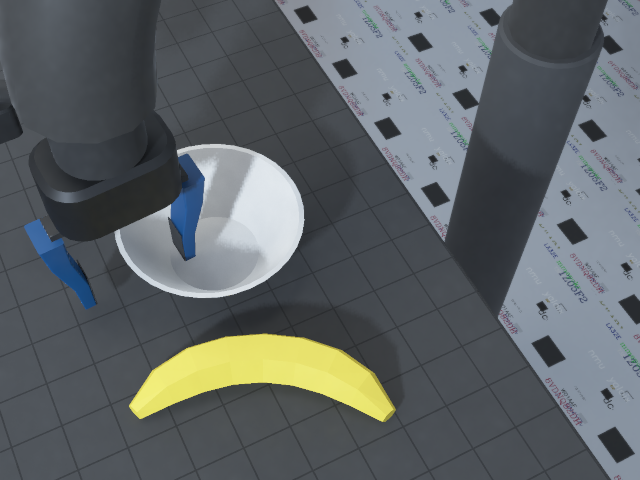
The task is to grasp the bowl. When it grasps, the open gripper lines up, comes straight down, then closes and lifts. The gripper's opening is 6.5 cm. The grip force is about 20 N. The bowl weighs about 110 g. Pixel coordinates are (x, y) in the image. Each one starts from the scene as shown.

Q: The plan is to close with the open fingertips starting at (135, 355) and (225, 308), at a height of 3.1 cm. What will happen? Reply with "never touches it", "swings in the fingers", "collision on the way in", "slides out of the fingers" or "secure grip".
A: collision on the way in

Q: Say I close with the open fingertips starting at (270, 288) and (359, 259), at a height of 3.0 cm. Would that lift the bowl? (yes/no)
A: no
